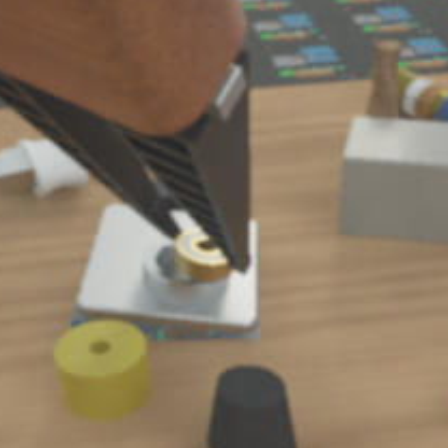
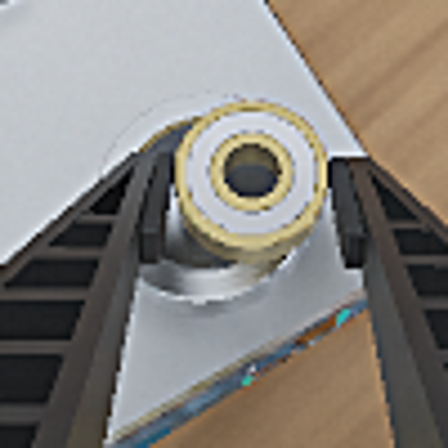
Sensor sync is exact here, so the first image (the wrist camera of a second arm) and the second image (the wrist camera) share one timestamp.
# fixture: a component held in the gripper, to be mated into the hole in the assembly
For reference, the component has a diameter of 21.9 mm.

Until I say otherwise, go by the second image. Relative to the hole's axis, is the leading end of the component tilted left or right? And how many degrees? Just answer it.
3° left
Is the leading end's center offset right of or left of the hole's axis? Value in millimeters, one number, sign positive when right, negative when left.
7
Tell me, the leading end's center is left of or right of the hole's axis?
right
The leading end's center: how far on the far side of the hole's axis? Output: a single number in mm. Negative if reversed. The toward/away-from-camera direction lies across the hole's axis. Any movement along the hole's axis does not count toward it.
-1
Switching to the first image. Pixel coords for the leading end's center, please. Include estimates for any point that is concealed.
[203, 264]
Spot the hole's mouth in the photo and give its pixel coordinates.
[187, 259]
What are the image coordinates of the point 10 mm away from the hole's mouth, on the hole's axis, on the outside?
[189, 235]
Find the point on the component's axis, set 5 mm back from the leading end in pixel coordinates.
[205, 252]
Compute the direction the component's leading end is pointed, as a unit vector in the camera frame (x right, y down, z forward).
[-0.15, 0.73, 0.67]
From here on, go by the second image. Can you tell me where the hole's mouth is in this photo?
[203, 191]
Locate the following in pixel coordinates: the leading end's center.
[250, 189]
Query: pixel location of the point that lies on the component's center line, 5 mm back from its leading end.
[251, 177]
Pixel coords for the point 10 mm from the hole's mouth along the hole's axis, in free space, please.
[198, 167]
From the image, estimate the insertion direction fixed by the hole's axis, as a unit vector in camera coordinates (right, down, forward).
[0.02, 0.49, 0.87]
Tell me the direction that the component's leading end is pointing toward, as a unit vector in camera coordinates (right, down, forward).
[-0.03, 0.49, 0.87]
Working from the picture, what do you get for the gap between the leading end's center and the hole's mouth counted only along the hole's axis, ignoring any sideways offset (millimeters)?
1
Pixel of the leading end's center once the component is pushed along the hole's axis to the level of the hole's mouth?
[251, 192]
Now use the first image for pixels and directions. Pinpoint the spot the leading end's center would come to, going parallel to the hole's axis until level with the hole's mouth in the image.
[203, 267]
